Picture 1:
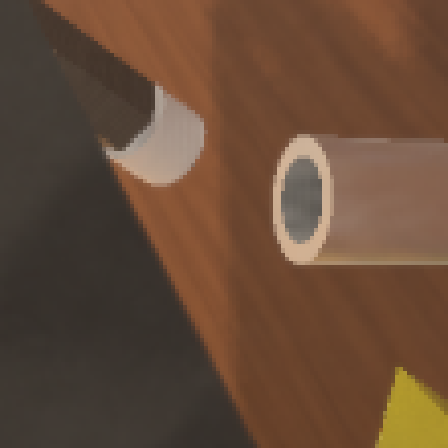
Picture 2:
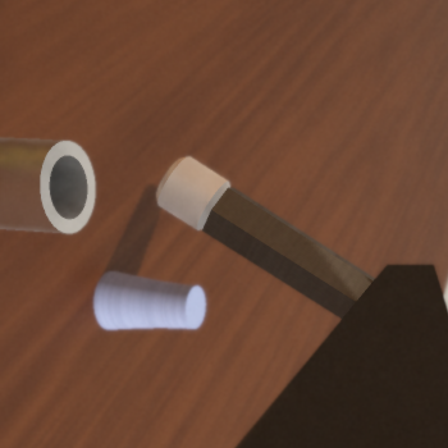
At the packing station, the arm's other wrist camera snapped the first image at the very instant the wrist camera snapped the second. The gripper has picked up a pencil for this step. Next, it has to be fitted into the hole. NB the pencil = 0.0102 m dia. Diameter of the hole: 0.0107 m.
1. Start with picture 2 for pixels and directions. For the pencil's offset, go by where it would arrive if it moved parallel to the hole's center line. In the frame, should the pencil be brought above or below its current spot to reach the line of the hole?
Below
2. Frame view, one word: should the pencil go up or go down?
down
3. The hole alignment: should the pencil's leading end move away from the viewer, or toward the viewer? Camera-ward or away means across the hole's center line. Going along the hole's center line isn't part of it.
Toward
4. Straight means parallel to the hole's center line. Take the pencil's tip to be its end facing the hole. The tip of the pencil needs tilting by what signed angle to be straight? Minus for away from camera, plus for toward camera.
-12°
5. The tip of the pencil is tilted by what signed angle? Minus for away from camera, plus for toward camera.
+12°
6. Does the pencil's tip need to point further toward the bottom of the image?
Yes
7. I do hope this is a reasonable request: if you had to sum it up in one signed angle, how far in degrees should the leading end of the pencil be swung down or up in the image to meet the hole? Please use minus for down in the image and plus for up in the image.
-30°
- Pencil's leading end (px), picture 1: (176, 151)
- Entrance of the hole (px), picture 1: (301, 199)
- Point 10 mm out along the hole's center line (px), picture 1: (226, 197)
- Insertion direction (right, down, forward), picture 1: [0.96, 0.08, 0.25]
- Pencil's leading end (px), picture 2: (169, 178)
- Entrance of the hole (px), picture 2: (69, 187)
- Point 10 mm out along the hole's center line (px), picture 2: (124, 190)
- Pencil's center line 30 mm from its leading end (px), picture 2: (317, 272)
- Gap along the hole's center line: 14 mm
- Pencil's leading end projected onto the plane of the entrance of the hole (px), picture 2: (94, 173)
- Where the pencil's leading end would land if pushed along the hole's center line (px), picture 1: (280, 155)
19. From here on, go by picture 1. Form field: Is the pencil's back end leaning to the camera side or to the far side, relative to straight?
The back end leans 22° to the camera side.
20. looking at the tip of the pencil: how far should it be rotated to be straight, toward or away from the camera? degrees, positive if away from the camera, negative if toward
-22°
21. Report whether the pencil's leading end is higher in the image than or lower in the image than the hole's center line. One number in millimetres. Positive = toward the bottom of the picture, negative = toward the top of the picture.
-5
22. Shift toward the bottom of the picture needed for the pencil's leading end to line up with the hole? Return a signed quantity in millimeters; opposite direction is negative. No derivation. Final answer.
+5
